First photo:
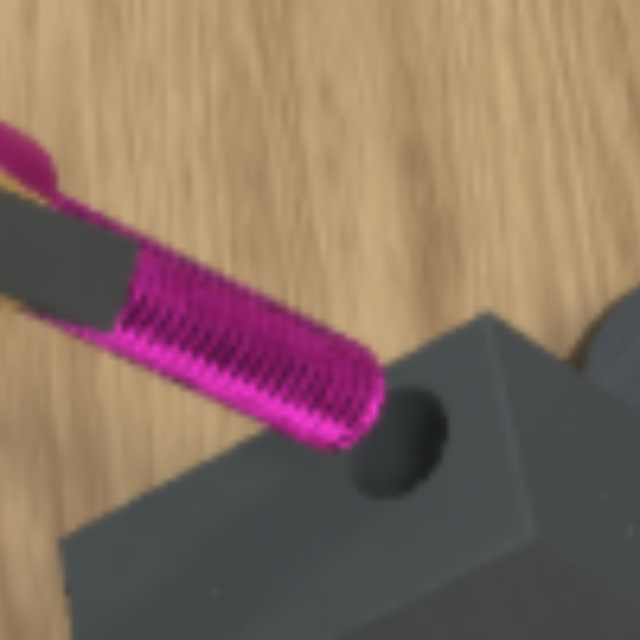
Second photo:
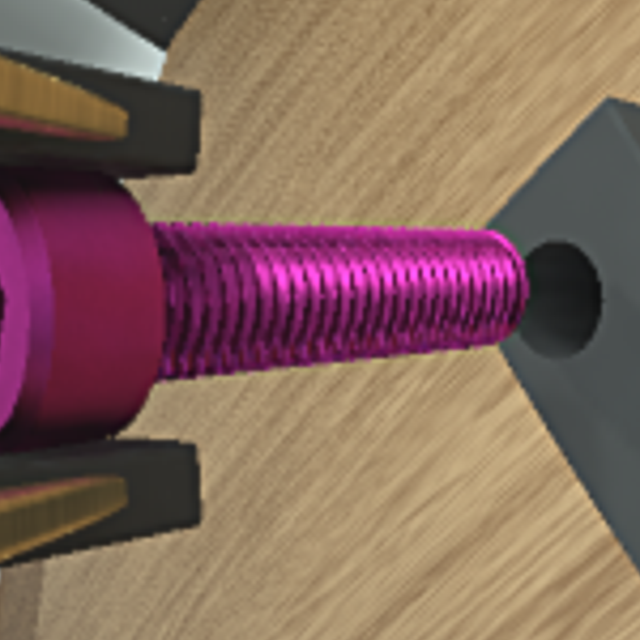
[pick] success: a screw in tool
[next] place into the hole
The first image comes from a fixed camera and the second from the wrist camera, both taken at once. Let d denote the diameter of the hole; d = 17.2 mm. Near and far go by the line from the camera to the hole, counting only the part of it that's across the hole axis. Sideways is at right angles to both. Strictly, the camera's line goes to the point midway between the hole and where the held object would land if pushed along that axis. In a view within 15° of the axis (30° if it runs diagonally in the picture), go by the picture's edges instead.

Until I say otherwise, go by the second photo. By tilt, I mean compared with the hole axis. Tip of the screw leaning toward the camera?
No
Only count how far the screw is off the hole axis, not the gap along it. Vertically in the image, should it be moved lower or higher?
Lower
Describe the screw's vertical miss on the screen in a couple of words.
Too far up
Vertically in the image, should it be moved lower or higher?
Lower
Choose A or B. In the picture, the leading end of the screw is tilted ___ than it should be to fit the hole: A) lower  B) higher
B
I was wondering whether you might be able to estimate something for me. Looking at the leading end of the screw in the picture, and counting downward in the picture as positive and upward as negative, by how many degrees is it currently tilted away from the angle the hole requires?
-2°
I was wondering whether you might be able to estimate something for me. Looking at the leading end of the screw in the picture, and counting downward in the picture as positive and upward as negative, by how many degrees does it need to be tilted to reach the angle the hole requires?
+2°
